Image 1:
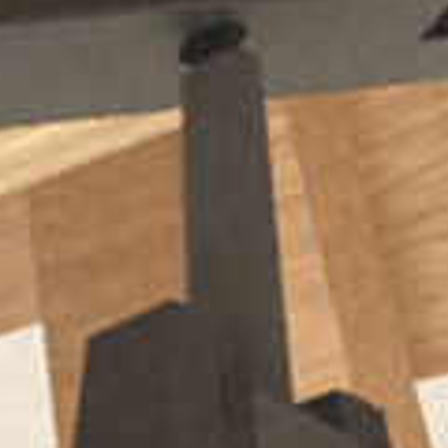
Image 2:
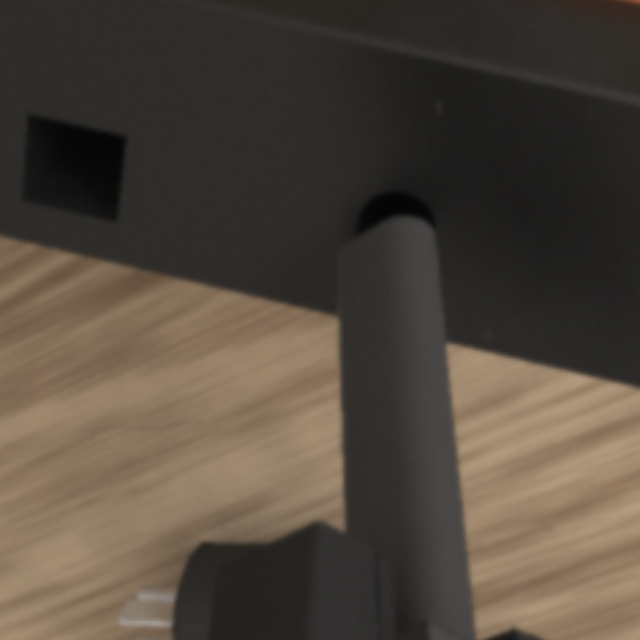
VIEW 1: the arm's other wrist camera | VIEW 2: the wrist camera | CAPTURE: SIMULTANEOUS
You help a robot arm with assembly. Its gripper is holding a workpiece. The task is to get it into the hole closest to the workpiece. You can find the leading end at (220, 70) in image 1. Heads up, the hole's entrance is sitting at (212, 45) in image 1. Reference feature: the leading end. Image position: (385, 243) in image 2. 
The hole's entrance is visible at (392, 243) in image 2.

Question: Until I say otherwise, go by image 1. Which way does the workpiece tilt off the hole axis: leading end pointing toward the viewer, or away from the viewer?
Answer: away
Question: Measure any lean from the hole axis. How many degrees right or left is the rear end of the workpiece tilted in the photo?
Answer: 7.0° left.
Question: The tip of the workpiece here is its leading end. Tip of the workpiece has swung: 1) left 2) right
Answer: 2
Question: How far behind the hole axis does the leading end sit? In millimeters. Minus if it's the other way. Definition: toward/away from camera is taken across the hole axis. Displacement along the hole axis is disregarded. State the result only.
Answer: 2.0
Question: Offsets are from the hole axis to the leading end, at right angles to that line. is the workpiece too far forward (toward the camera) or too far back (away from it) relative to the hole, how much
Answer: too far back, 2.0 mm
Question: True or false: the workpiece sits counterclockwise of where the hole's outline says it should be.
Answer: False.
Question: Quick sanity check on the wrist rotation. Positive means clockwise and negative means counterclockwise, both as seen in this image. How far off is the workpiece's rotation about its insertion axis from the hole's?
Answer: 39.1°
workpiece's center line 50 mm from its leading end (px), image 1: (242, 435)
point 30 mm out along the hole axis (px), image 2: (360, 404)
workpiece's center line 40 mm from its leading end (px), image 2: (406, 571)
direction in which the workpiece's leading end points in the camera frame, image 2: [-0.01, -0.68, 0.73]
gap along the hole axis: 3.2 mm
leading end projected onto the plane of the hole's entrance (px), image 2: (387, 228)
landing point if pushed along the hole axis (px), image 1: (215, 49)
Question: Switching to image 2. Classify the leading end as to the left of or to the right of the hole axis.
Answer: left
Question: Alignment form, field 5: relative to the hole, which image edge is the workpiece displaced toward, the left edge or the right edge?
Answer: Left edge
